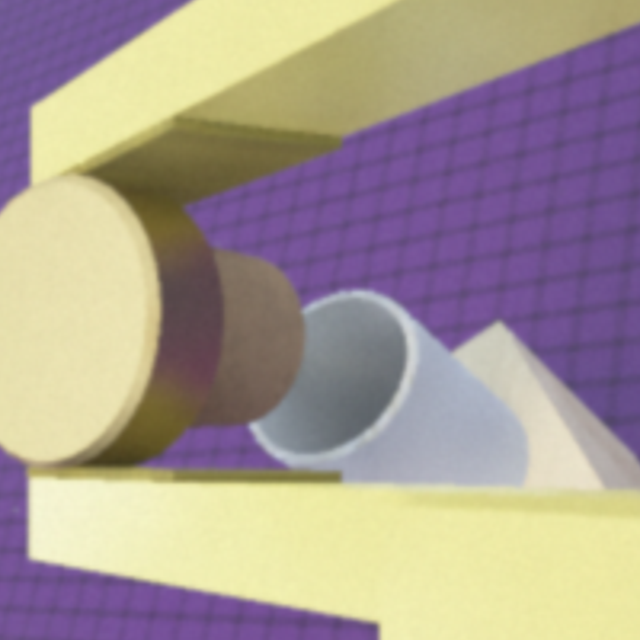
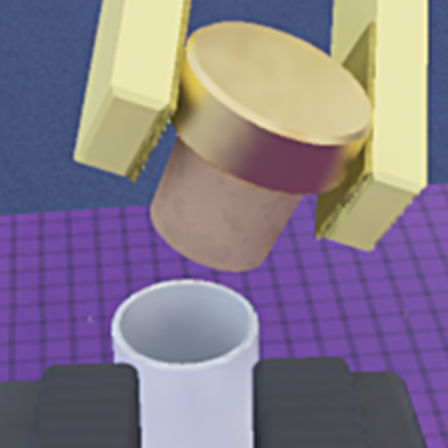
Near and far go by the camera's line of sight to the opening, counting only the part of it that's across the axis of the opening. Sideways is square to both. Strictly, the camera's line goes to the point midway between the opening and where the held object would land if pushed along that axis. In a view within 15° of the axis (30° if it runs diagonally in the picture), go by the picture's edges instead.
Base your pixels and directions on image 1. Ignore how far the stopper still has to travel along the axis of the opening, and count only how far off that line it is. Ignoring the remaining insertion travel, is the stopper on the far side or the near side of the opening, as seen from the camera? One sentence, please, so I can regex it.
It is on the near side.

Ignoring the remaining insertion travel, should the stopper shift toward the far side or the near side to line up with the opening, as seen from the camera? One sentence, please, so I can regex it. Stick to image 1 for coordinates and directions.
It should shift toward the far side.

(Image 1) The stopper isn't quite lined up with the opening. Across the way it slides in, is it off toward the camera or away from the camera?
toward

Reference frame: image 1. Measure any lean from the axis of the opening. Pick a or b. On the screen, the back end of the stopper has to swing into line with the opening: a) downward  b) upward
b

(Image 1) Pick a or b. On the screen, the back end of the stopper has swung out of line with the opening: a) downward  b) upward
a

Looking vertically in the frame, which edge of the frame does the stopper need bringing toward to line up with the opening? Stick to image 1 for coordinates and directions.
The top edge
